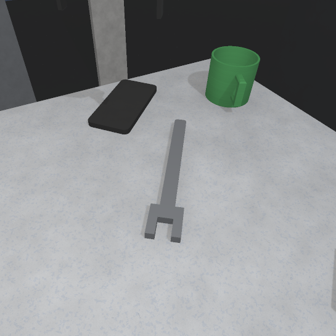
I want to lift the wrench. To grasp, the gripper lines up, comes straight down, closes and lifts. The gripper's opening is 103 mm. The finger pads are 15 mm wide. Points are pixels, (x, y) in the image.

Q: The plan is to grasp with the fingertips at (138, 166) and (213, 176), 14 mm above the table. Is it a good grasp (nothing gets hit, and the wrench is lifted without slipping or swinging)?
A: No.
